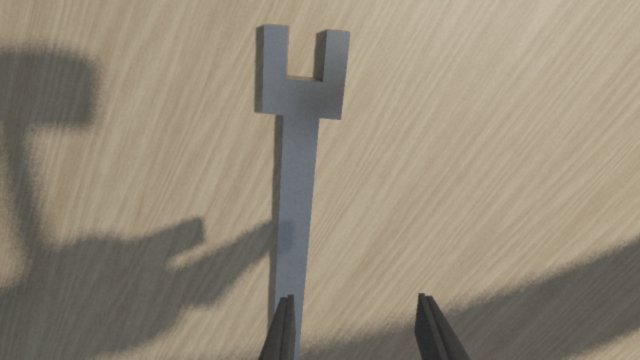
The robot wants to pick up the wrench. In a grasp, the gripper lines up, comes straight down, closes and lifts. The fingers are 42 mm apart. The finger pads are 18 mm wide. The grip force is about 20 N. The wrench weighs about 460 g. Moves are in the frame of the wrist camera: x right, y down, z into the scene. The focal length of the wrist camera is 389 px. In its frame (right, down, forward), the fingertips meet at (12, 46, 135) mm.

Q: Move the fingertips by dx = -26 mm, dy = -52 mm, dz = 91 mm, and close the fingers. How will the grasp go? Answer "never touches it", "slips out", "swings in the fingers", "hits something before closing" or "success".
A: success
